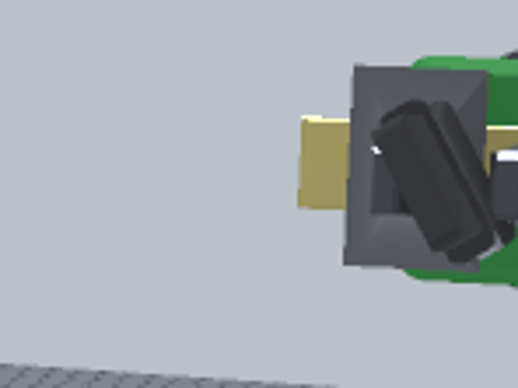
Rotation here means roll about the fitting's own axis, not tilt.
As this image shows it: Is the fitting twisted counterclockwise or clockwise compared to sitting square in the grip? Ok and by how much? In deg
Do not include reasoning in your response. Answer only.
Counterclockwise, 31 deg
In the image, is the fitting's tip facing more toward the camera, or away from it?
Toward
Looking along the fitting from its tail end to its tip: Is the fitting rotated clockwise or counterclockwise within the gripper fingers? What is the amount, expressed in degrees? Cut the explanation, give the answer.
Clockwise, 31 deg
